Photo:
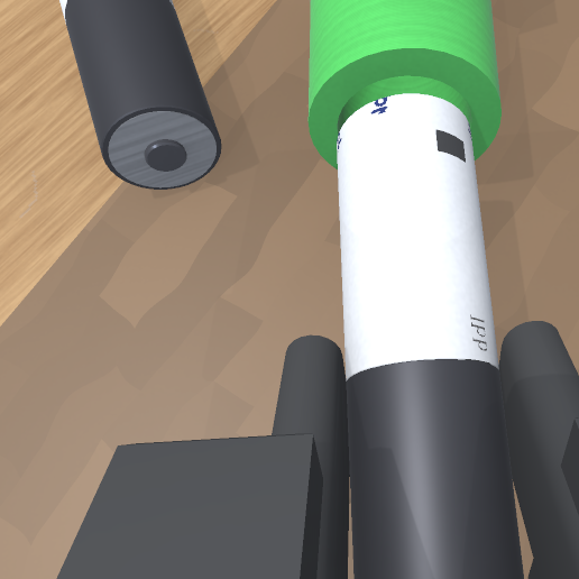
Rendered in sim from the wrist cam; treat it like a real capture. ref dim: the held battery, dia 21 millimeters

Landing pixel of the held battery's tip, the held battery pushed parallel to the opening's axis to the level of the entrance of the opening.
[402, 113]
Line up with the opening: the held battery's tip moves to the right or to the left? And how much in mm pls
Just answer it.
Right, 0.2 mm
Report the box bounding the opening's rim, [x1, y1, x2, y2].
[337, 76, 471, 171]
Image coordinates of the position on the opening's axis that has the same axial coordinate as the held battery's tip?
[405, 158]
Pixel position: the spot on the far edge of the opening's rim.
[405, 171]
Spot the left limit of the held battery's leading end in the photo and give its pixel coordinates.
[337, 149]
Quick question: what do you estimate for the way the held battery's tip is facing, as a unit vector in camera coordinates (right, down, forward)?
[-0.05, -0.97, 0.25]
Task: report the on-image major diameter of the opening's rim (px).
135 px
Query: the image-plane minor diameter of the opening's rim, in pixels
94 px
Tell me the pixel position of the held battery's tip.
[403, 143]
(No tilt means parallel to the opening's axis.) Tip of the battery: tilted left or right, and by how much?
Left by 2°
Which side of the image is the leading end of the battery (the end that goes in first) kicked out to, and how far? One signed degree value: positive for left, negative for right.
2°
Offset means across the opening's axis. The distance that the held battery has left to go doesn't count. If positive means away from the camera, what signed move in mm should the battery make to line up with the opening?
+3.8 mm
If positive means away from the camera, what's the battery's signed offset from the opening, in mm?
-3.8 mm
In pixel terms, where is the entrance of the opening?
[404, 129]
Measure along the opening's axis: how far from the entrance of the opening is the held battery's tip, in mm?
5.6 mm
